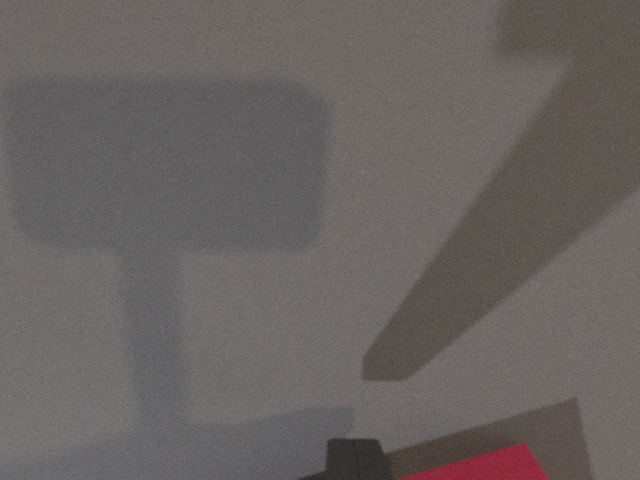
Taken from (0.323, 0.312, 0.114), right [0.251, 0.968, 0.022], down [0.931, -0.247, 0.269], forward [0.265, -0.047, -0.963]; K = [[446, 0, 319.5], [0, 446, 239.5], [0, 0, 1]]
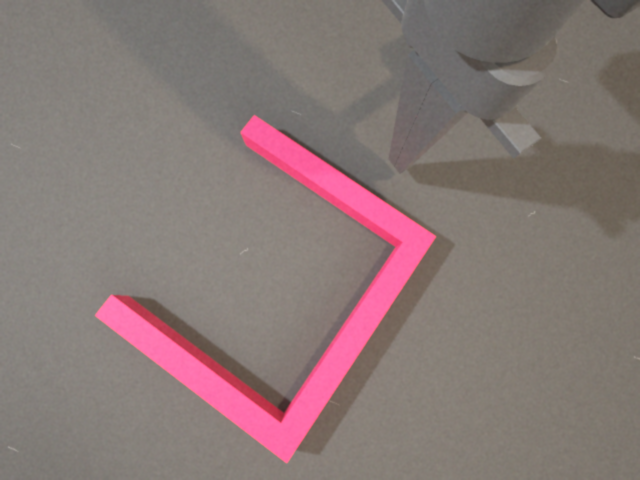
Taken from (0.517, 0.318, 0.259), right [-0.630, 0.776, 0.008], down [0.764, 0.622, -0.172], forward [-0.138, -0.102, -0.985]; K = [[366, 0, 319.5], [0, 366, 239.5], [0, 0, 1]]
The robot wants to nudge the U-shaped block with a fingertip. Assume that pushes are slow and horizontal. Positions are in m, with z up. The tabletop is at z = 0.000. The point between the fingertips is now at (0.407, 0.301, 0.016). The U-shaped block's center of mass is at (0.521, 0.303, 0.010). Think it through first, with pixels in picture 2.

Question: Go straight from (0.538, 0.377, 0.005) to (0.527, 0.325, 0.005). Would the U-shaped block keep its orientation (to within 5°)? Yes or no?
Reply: Center of mass: (296, 294)
Path: (366, 385) to (315, 322)
Looking along the push, its line passes 0.002 m left of the center of mass.
That leaves almost no lever to turn it.
Answer: Yes
